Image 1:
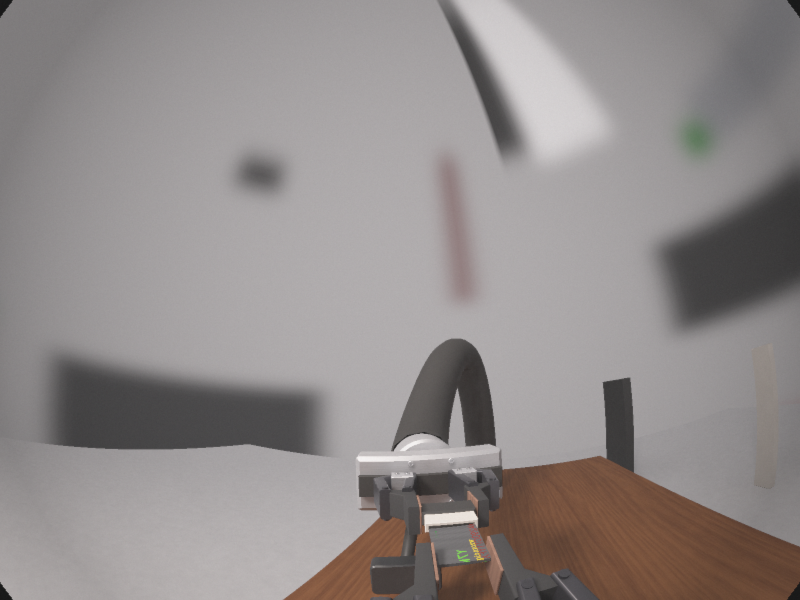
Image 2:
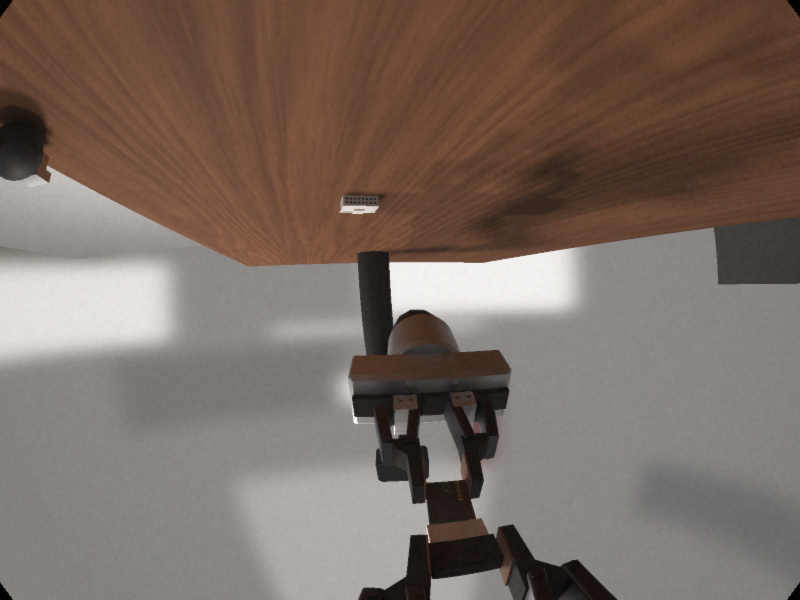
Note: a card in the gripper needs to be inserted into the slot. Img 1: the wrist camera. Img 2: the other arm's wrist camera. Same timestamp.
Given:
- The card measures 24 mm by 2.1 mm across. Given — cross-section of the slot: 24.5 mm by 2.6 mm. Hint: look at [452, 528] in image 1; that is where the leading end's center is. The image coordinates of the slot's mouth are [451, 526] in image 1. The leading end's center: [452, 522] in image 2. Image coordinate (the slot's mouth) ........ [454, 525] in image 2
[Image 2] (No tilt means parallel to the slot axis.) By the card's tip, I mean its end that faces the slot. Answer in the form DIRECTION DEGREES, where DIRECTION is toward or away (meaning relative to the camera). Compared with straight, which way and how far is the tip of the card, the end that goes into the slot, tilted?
away 8
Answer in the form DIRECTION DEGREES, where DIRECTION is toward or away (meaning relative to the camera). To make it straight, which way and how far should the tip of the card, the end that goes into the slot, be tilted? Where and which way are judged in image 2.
toward 8
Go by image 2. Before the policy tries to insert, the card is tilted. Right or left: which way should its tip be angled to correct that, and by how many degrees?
Right, 5 degrees
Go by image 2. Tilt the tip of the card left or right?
Right
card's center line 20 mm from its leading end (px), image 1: [459, 548]
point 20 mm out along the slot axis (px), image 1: [456, 541]
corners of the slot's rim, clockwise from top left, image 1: [428, 525], [474, 521], [474, 526], [428, 530]
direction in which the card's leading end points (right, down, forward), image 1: [-0.01, 0.18, 0.98]
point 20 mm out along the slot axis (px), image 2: [446, 503]
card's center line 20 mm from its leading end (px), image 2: [447, 496]
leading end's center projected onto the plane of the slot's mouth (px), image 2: [454, 525]
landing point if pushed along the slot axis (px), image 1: [451, 526]
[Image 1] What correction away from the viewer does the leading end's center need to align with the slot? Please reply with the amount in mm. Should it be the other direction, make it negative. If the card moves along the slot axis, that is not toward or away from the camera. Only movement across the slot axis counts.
0
